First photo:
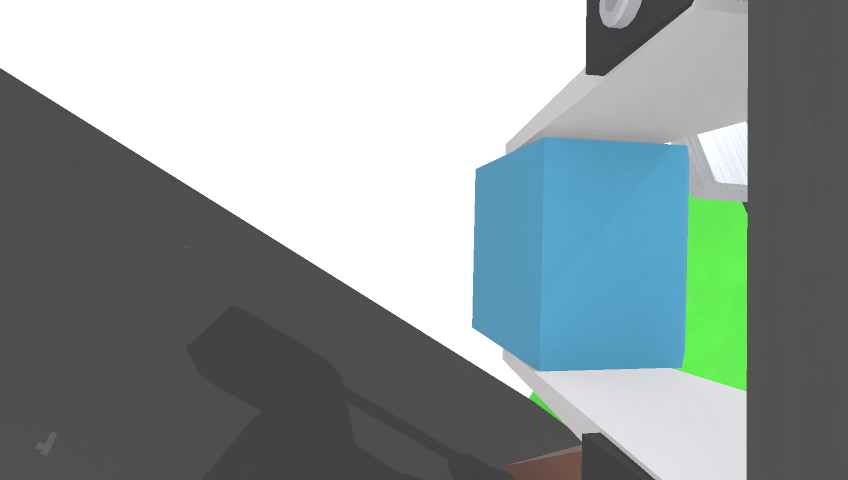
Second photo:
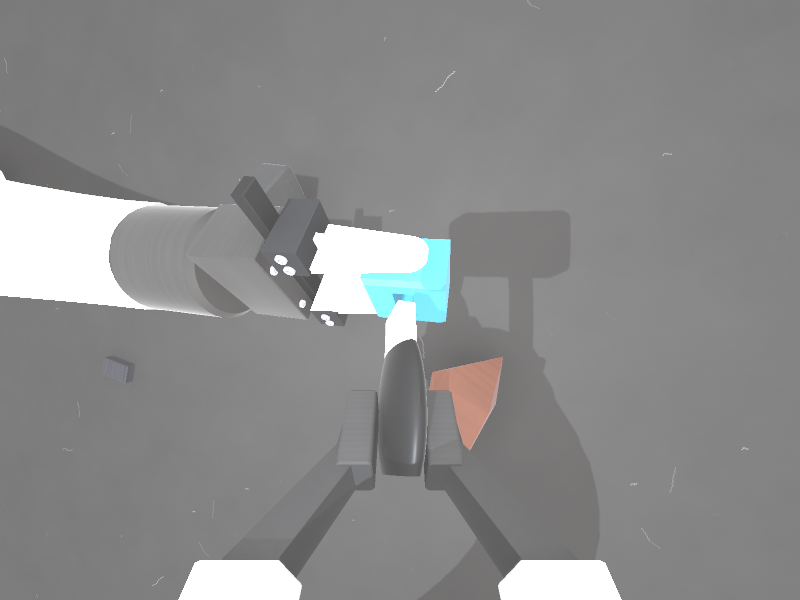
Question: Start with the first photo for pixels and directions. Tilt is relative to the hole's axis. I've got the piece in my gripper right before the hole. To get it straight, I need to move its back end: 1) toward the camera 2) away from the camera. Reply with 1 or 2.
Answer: 1
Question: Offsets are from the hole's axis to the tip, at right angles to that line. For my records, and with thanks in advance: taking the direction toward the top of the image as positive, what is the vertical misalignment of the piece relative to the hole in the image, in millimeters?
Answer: +23.1 mm
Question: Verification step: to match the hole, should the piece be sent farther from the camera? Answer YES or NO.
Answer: NO
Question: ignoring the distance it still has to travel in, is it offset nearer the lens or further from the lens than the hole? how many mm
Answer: further from the lens, 5.8 mm
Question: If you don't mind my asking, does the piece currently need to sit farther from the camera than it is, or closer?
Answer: closer
